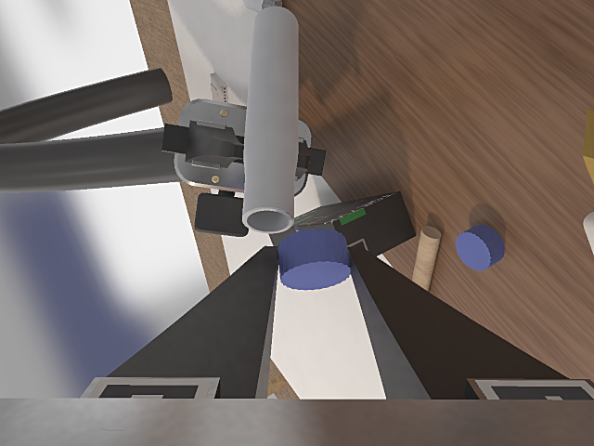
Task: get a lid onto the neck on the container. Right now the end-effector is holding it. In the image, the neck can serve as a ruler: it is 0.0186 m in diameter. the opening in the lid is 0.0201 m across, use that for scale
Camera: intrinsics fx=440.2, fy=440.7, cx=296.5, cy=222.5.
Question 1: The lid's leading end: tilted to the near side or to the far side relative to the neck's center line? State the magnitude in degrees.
0°
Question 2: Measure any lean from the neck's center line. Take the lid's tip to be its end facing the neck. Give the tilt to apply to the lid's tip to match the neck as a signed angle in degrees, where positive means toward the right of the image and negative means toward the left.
+6°
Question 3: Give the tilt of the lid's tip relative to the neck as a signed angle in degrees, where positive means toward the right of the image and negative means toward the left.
-6°
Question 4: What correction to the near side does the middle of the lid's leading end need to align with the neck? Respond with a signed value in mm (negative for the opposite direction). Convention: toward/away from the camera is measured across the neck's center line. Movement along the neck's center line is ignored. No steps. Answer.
0.4
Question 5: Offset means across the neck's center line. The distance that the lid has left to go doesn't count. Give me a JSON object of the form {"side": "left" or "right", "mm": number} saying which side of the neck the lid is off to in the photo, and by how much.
{"side": "right", "mm": 15.5}
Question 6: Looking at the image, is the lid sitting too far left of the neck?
No
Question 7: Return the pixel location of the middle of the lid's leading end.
x=311, y=245
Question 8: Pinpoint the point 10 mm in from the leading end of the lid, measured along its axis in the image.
x=315, y=271
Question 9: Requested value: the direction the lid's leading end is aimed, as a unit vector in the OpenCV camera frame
[-0.11, -0.86, 0.49]
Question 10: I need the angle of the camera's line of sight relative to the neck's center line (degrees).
60°
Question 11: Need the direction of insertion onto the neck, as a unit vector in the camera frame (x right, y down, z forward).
[0.00, -0.87, 0.50]
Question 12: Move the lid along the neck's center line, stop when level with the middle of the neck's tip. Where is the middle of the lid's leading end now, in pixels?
x=311, y=222
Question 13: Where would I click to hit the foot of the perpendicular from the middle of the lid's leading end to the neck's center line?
x=267, y=244
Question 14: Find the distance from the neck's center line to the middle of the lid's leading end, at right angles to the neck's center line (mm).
15.5 mm
